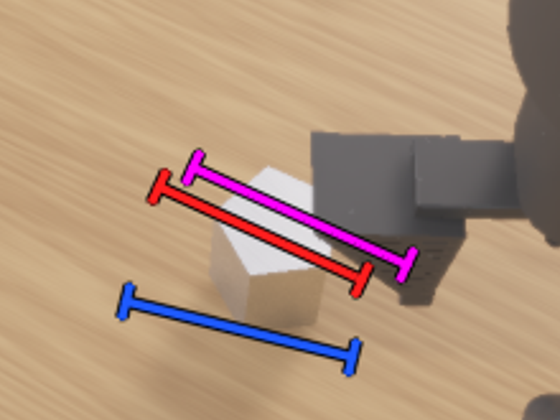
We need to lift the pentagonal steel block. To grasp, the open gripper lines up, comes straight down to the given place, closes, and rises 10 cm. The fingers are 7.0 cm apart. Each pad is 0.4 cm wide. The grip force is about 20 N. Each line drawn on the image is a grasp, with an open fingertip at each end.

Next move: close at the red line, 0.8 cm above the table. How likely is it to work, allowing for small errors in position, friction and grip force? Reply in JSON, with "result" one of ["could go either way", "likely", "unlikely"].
{"result": "likely"}
